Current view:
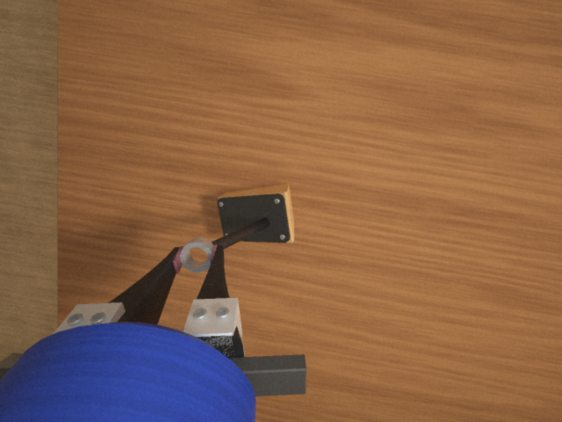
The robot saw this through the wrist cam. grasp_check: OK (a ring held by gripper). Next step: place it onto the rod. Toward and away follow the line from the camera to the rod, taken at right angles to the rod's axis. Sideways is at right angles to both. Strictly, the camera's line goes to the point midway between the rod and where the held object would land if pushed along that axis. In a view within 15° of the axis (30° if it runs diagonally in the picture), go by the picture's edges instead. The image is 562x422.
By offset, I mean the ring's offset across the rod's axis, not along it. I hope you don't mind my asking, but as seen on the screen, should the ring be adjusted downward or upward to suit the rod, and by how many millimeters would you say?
Downward, 1.2 mm

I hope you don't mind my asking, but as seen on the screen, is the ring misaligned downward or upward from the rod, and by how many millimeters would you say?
Upward, 1.2 mm

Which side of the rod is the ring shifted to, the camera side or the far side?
The camera side, 5.4 mm.

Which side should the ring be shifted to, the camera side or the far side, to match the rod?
The far side, 5.4 mm.

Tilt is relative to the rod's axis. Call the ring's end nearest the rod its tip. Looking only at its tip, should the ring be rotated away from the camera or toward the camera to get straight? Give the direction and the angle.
Toward the camera, 29.6°

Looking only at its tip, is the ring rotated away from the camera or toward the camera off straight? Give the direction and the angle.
Away from the camera, 29.6°

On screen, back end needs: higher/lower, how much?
Higher, 14.0°

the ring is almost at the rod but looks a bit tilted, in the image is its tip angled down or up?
its tip is angled up.
